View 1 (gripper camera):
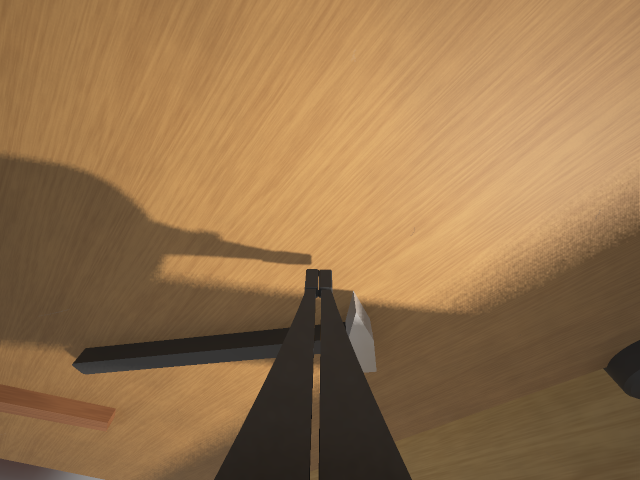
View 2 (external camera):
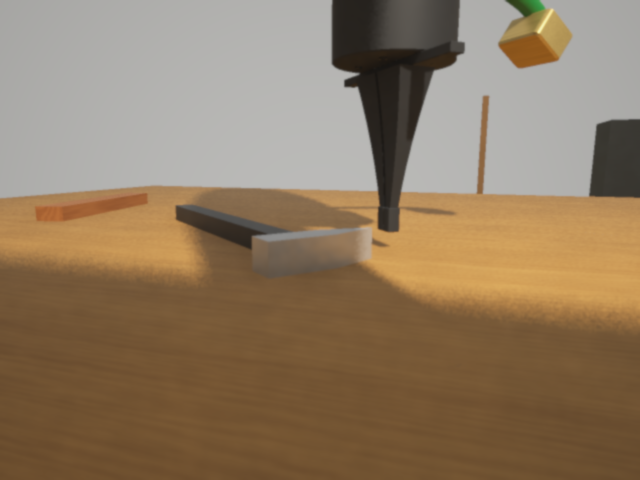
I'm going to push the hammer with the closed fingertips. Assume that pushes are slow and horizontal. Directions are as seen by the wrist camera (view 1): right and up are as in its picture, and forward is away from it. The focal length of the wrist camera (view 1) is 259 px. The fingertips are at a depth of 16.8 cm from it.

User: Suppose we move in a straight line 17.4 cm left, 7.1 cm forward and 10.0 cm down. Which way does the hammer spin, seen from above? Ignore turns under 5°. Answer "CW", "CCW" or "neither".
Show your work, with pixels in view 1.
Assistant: The push goes from (318, 274) to (130, 372).
In view 1, it goes mostly left.
The center of mass is at (332, 341).
The push's line passes above the center of mass.
Pushing left, above the center of mass, turns it counterclockwise.
Answer: CCW
